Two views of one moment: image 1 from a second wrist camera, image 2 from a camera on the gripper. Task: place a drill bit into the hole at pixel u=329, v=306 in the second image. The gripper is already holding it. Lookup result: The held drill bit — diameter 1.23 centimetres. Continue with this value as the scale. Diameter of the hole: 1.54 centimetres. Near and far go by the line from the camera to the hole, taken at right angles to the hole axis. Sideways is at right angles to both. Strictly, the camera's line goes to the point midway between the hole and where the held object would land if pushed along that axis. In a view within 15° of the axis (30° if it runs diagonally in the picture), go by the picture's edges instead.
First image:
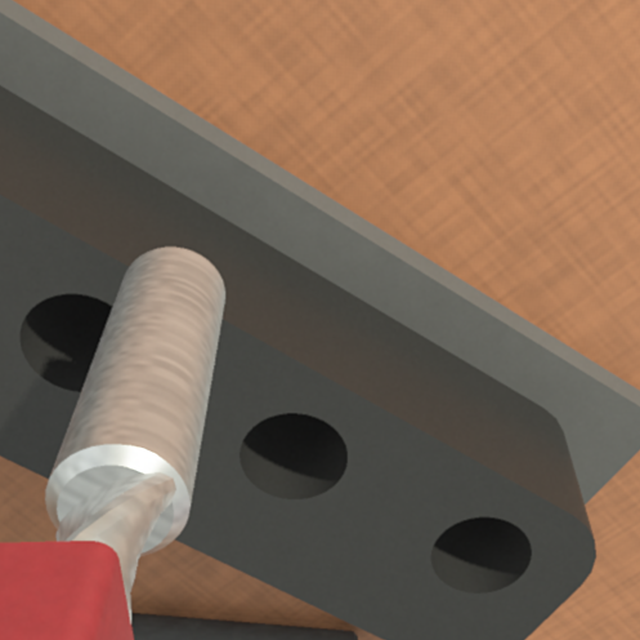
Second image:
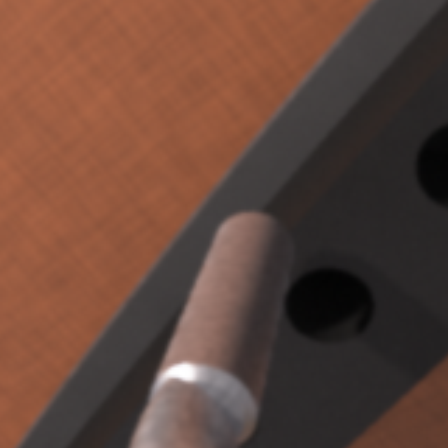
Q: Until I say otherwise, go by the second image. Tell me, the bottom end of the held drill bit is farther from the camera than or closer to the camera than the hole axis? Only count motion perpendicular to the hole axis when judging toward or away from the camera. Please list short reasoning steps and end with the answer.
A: The second image: leading end at x=255, y=245, hole at x=329, y=306
The first image: leading end at x=175, y=289, hole at x=79, y=344
Let g be the gap along the axis, d the offset away from the second image's camera, and s the offset to the right in the second image
s ≈ -13.3 mm
In the second image it looks -8.7 mm out along the axis: 0.54 g + 0.84 d + 0.07 s = -8.7
In the first image it looks 7.8 mm across the axis (right is positive): -0.92 d + 0.38 s = 7.8
Solving: g = 7.3 mm, d = -14.0 mm
Answer: Closer
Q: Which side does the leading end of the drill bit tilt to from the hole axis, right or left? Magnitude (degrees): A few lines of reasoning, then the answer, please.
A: Leading end at x=255, y=245
30 mm back along its center line: x=220, y=353
If it were straight, that would be at x=229, y=361
The difference has a component of 9.4 px left
At about 8.03 px/mm, that's 9.4 / 8.03 = 1.2 mm
Its back end leans asin(1.2 / 30) = 2° that way, so its leading end points right
Answer: Right, 2°
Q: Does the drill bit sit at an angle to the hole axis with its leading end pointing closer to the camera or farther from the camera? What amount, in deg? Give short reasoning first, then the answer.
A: Leading end at x=255, y=245
30 mm back along its center line: x=220, y=353
If it were straight, that would be at x=229, y=361
The difference has a component of 6.1 px closer to the camera
At about 6.43 px/mm, that's 6.1 / 6.43 = 0.9 mm
Its back end leans asin(0.9 / 30) = 2° that way, so its leading end points farther from the camera
Answer: Farther, 2°
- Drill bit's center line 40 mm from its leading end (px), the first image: x=120, y=493
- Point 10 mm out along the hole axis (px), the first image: x=60, y=386
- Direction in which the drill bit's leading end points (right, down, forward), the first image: [-0.07, -0.45, 0.89]
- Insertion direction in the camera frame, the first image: [-0.03, -0.48, 0.87]
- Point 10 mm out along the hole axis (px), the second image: x=327, y=340
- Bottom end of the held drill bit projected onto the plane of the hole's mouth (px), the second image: x=260, y=223
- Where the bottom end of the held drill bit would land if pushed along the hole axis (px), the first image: x=183, y=261
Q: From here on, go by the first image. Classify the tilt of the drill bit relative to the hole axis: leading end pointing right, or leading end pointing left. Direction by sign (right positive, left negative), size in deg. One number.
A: -1
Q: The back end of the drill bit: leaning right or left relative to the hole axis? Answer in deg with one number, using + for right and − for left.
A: 1
